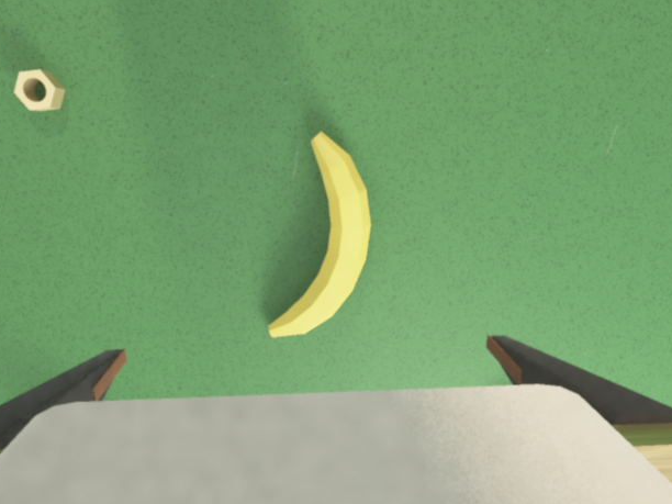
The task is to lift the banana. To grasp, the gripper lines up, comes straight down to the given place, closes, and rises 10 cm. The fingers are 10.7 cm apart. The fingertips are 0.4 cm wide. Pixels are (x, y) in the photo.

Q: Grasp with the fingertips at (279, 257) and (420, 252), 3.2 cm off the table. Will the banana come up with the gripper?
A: No.
